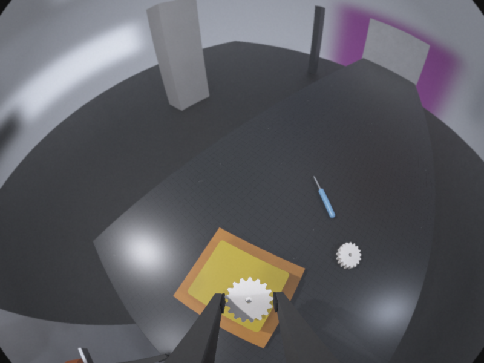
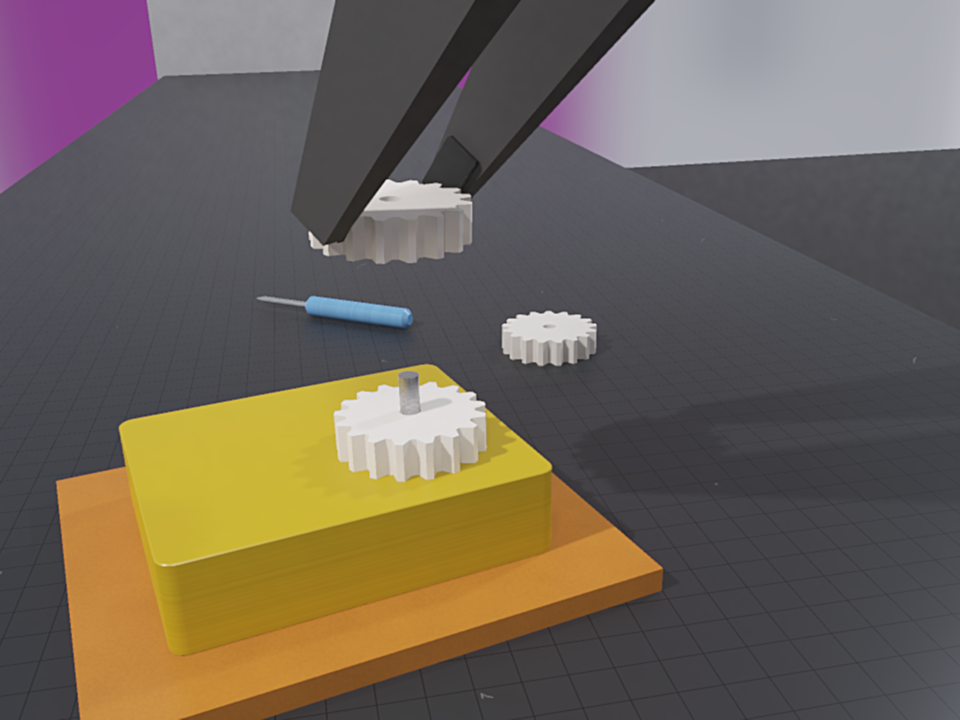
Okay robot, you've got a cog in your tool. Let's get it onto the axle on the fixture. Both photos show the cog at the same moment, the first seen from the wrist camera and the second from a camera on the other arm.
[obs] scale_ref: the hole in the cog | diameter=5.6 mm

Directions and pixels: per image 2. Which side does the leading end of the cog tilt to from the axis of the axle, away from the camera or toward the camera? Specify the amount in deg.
Away, 3 degrees

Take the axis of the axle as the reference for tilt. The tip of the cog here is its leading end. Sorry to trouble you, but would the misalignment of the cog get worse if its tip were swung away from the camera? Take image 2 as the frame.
Yes
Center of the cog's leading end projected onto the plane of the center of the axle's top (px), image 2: (398, 372)
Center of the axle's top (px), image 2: (408, 374)
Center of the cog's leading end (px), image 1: (248, 299)

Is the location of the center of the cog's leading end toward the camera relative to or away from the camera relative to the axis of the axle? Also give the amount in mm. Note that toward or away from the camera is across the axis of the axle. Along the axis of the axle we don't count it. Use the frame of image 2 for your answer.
Away, 2 mm
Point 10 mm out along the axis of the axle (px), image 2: (406, 338)
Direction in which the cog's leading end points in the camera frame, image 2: [-0.02, 0.91, 0.40]
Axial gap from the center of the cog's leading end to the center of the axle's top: 35 mm
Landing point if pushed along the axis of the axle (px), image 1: (249, 299)
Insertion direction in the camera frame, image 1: [0.04, 0.60, 0.80]
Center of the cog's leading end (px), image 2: (391, 238)
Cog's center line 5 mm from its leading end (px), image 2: (390, 218)

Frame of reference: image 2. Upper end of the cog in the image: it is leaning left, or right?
right

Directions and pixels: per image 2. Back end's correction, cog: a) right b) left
b
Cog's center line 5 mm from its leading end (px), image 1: (248, 299)
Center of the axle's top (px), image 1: (249, 302)

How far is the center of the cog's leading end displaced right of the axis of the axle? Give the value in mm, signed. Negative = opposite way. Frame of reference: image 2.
-2

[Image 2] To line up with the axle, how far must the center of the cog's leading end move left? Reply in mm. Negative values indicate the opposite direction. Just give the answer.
-2
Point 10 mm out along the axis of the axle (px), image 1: (249, 302)

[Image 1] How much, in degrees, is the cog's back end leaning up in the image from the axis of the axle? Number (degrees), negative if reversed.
-3

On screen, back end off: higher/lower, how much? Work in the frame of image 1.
Lower, 3°
